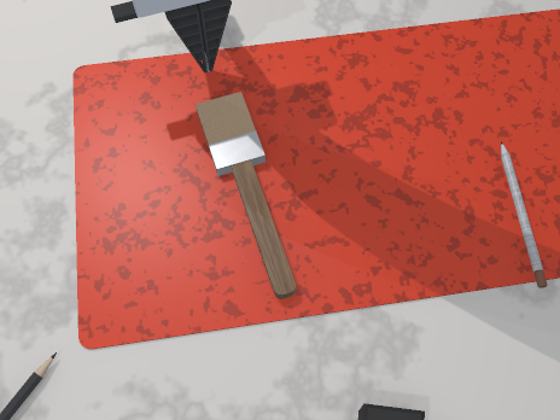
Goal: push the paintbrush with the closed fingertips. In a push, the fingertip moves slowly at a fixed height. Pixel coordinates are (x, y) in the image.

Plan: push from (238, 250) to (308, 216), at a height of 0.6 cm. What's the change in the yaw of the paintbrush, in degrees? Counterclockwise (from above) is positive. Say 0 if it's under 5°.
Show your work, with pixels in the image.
In the image, it goes mostly right.
The center of mass is at (243, 172).
The push's line passes below the center of mass.
Pushing right, below the center of mass, turns it counterclockwise.
Answer: 28
